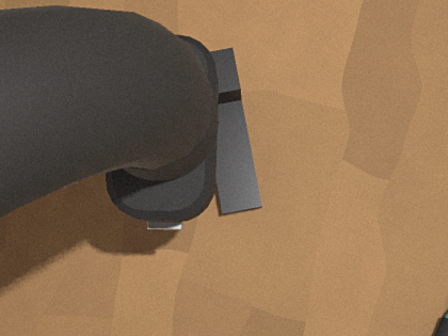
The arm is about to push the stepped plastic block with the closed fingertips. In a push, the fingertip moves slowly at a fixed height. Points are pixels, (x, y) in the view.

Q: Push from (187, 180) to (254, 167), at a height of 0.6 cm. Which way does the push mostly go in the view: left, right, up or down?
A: right

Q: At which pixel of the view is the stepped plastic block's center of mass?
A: (224, 114)

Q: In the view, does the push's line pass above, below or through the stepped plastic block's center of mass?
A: Below it

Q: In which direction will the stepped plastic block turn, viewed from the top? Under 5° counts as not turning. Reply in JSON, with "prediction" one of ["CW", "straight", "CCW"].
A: {"prediction": "CCW"}
